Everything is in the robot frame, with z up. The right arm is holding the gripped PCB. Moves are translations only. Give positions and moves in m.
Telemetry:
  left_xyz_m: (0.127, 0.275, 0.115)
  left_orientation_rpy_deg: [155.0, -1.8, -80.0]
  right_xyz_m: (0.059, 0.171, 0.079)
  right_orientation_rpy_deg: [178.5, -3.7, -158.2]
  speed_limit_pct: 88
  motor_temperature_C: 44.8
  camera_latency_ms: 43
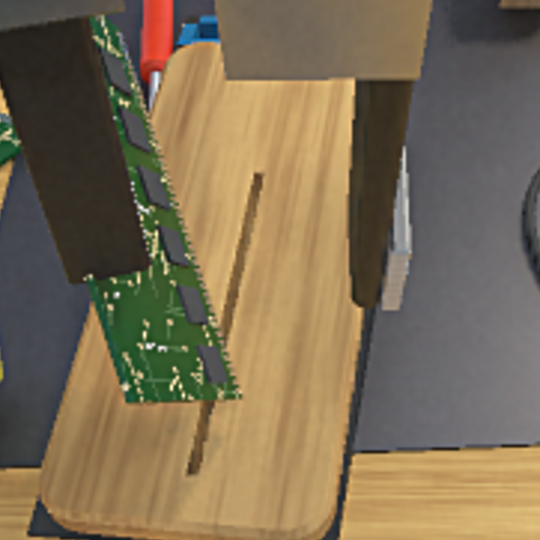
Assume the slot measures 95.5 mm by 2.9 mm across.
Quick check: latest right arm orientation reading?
[178.5, -3.7, -158.2]
